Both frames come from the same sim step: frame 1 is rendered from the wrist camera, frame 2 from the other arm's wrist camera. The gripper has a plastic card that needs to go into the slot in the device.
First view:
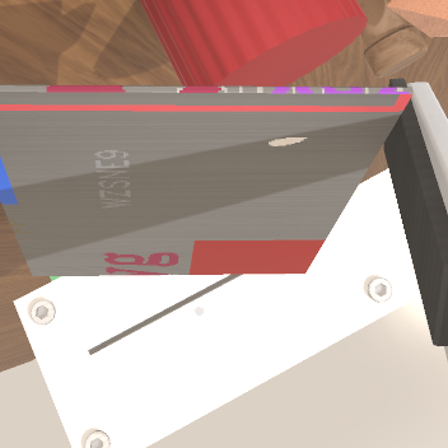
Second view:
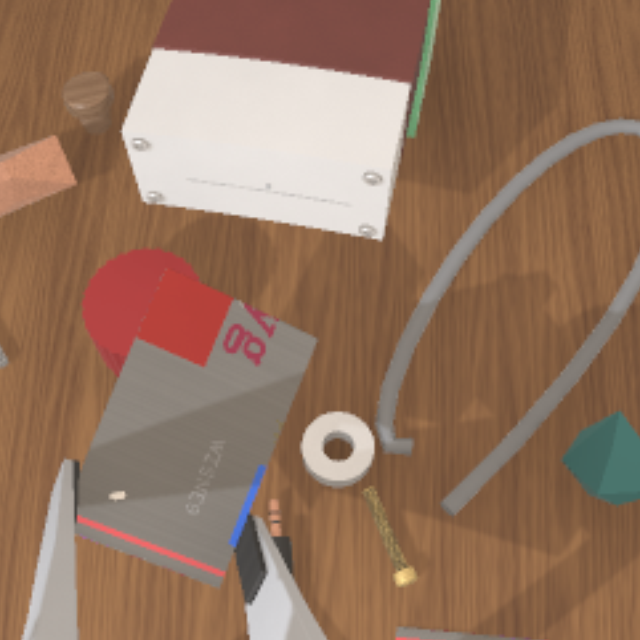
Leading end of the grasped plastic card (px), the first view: (170, 273)
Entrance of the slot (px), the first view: (193, 297)
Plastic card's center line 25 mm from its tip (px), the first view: (174, 237)
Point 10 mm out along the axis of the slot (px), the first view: (191, 296)
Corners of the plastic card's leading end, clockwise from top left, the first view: (40, 272), (298, 269), (298, 274), (39, 276)
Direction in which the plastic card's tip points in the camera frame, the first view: [-0.07, 0.52, 0.85]
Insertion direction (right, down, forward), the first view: [0.01, 0.34, 0.94]
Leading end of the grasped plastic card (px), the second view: (243, 302)
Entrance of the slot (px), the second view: (268, 191)
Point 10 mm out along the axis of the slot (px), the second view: (261, 216)
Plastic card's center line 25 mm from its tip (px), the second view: (213, 374)
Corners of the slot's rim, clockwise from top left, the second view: (190, 178), (348, 203), (348, 205), (191, 181)
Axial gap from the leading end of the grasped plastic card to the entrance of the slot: 39.7 mm
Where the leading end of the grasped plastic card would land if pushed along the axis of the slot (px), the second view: (271, 199)
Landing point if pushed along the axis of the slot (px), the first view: (181, 280)
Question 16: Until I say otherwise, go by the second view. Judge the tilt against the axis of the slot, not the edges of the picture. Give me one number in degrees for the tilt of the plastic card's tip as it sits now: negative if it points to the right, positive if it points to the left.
-8°
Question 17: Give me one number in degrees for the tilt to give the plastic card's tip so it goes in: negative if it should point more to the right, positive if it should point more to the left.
+8°
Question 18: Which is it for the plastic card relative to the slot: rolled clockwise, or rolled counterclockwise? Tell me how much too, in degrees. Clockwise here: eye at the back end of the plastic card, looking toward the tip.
26° clockwise
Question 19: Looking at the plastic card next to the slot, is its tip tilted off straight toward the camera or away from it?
Its tip is tilted off toward the camera.
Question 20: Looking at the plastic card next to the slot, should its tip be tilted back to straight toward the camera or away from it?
Its tip should be tilted back away from the camera.
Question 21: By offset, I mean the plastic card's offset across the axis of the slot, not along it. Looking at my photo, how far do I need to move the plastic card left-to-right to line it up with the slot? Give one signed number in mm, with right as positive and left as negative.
-1.7 mm
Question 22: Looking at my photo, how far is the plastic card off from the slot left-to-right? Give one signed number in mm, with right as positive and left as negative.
+1.7 mm
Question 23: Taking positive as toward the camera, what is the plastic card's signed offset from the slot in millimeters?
-4.7 mm
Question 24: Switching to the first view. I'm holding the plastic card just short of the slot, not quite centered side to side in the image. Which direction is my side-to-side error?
Leftward.
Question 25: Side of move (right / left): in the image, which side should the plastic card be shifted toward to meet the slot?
Right
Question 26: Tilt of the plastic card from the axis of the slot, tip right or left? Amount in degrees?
5° left
